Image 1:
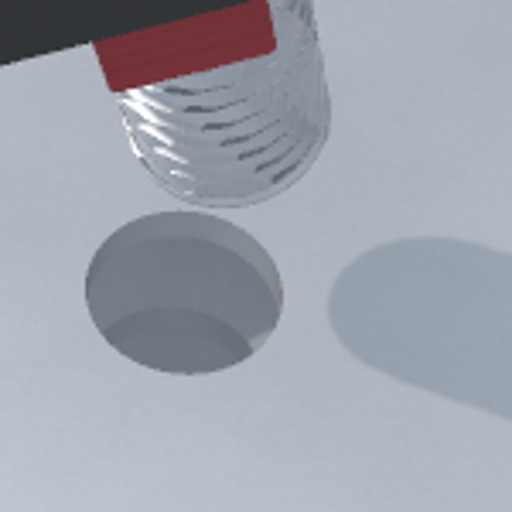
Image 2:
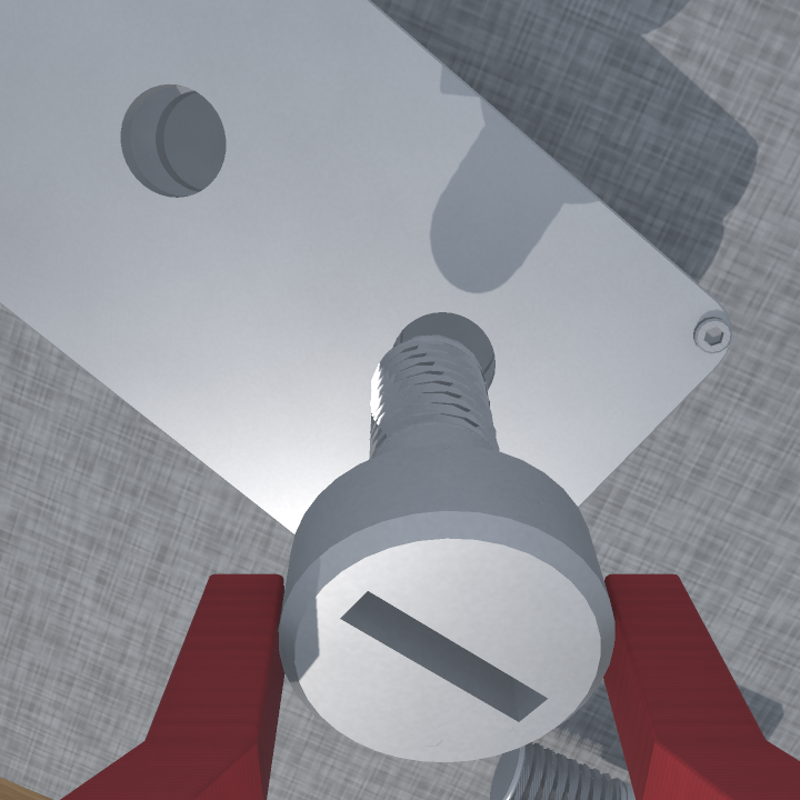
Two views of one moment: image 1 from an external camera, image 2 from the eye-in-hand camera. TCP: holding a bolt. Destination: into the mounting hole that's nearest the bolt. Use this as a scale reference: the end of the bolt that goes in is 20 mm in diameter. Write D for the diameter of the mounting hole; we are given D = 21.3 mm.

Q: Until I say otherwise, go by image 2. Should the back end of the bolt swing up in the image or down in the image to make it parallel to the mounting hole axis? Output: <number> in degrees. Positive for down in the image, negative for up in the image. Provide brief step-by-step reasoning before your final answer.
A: Tip at x=428, y=384
50 mm back along its center line: x=441, y=575
If it were straight, that would be at x=397, y=489
The difference has a component of 89.4 px down in the image
At about 7.53 px/mm, that's 89.4 / 7.53 = 11.9 mm
Its back end leans asin(11.9 / 50) = 14° that way, so its tip points up in the image
Answer: -14
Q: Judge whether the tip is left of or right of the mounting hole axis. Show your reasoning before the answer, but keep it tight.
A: Tip at x=428, y=384, mounting hole at x=442, y=364
Gap along the axis ≈ 27.1 mm
Pushed straight in, it lands at x=438, y=350
Its miss has a component of 3.9 px left
Scale that way ≈ 4.95 px/mm
Offset = 3.9 / 4.95 = 0.8 mm
Answer: Left
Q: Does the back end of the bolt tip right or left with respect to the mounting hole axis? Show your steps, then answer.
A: Tip at x=428, y=384
50 mm back along its center line: x=441, y=575
If it were straight, that would be at x=397, y=489
The difference has a component of 43.5 px right
At about 8.15 px/mm, that's 43.5 / 8.15 = 5.3 mm
Its back end leans asin(5.3 / 50) = 6° that way, so its tip points left
Answer: Right
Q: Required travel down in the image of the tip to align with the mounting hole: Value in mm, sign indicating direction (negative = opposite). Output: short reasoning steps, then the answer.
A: Tip at x=428, y=384, mounting hole at x=442, y=364
Gap along the axis ≈ 27.1 mm
Pushed straight in, it lands at x=438, y=350
Its miss has a component of 14.1 px up in the image
Scale that way ≈ 4.83 px/mm
Offset = 14.1 / 4.83 = 2.9 mm
Answer: 2.9
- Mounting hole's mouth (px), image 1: x=184, y=290
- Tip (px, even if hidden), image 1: x=230, y=123
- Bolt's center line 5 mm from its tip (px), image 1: x=224, y=97
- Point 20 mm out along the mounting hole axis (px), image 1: x=198, y=177
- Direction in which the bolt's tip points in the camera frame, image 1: [0.16, 0.42, 0.89]
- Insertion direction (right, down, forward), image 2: [0.11, -0.27, 0.96]
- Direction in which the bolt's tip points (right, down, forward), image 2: [0.00, -0.49, 0.87]
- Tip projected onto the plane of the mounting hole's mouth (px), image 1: x=209, y=281
